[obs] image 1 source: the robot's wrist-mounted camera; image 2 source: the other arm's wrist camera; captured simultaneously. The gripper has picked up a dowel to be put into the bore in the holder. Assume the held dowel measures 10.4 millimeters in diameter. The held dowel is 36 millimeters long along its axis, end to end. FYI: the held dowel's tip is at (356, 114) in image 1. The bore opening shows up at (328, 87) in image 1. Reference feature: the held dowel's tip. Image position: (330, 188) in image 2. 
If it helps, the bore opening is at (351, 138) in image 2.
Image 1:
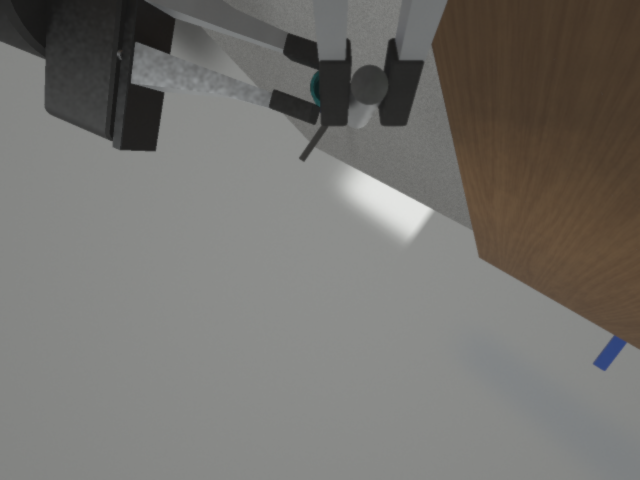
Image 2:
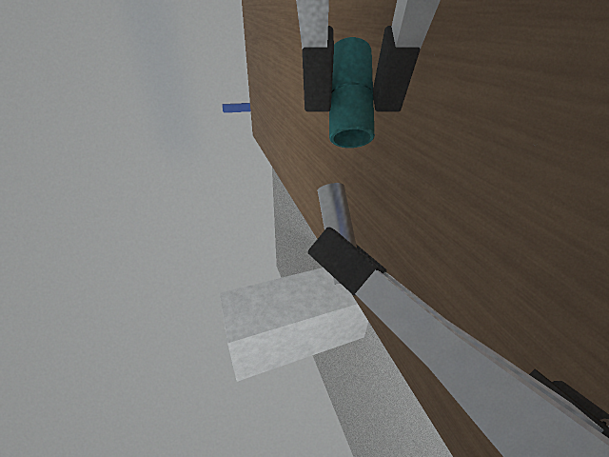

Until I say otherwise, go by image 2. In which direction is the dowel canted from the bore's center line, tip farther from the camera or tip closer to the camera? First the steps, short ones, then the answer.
Tip at (330, 188)
10 mm back along its center line: (335, 213)
If it were straight, that would be at (331, 214)
The difference has a component of 0.3 px closer to the camera
At about 0.59 px/mm, that's 0.3 / 0.59 = 0.5 mm
Its back end leans asin(0.5 / 10) = 3° that way, so its tip points farther from the camera
Final answer: Farther
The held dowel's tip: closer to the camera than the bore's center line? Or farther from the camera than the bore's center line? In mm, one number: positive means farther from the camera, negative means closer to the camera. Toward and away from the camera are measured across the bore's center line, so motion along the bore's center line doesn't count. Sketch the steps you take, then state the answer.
Tip at (330, 188), bore at (351, 138)
Gap along the axis ≈ 13.2 mm
Pushed straight in, it lands at (330, 155)
Its miss has a component of 16.4 px farther from the camera
Scale that way ≈ 1.21 px/mm
Offset = 16.4 / 1.21 = 13.6 mm
Final answer: 13.6
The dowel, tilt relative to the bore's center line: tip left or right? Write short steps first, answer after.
Tip at (330, 188)
10 mm back along its center line: (335, 213)
If it were straight, that would be at (331, 214)
The difference has a component of 4.6 px right
At about 2.68 px/mm, that's 4.6 / 2.68 = 1.7 mm
Its back end leans asin(1.7 / 10) = 10° that way, so its tip points left
Final answer: Left
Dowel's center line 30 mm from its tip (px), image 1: (366, 91)
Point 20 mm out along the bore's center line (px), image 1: (328, 80)
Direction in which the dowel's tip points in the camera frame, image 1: [-0.02, -0.18, 0.98]
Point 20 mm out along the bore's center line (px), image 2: (353, 195)
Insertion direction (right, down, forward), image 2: [0.00, -0.99, 0.17]
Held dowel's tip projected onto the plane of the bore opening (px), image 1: (354, 115)
